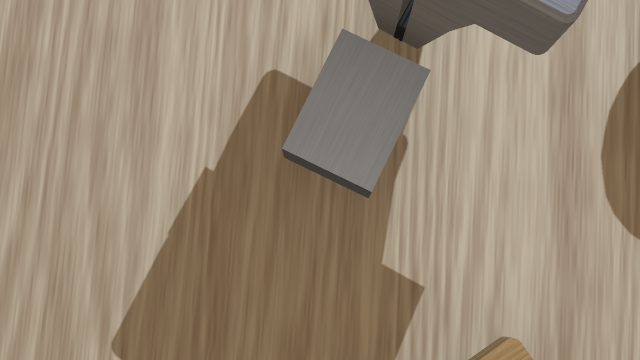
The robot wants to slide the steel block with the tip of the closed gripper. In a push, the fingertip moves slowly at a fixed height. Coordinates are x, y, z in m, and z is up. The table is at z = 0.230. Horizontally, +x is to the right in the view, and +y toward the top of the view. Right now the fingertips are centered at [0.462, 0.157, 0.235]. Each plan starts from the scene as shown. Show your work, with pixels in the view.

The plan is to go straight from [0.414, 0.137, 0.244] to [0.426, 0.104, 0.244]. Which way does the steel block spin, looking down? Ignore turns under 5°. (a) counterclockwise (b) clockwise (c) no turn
Center of mass: [355, 114]
Path: [284, 66] to [314, 150]
Looking along the push, its line passes 0.020 m right of the center of mass.
Pushing on the right turns it counterclockwise.
Answer: a

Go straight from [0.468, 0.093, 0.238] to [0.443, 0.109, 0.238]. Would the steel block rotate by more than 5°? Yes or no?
Center of mass: [355, 114]
Path: [423, 180] to [359, 139]
Looking along the push, its line passes 0.007 m left of the center of mass.
Pushing on the left turns it clockwise.
Answer: Yes
